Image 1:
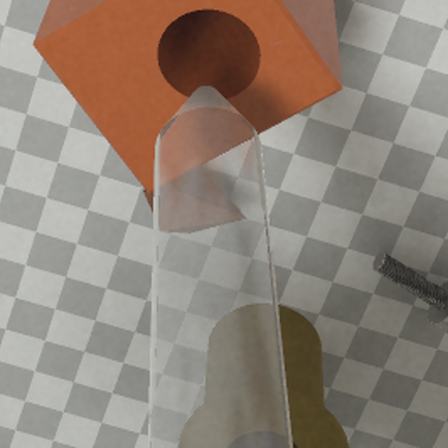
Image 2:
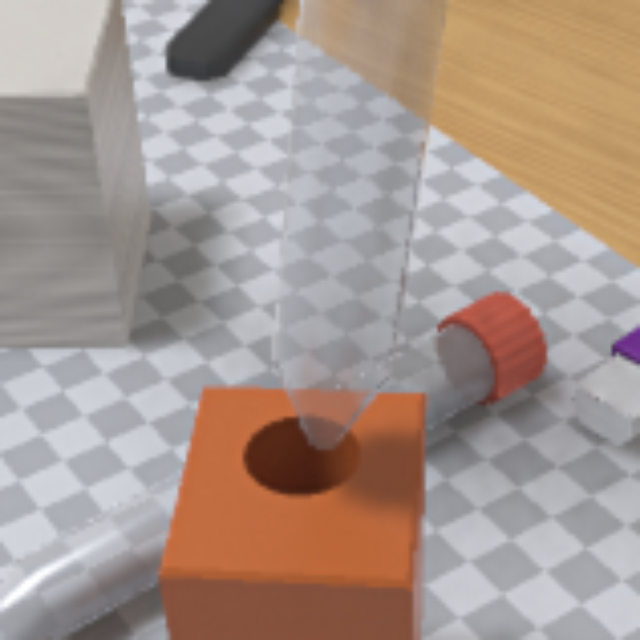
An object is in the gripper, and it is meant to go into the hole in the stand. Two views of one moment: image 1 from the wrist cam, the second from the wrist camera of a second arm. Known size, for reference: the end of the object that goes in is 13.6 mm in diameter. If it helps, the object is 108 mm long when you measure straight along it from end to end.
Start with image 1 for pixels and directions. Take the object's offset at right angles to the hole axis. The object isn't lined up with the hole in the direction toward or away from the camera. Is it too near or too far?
Too far

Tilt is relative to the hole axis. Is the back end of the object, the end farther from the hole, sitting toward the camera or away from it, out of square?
Away from it

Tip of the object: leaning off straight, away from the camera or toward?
Toward

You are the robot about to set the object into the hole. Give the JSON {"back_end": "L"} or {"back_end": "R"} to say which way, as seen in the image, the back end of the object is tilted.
{"back_end": "R"}

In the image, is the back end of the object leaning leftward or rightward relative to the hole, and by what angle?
Rightward, 5°
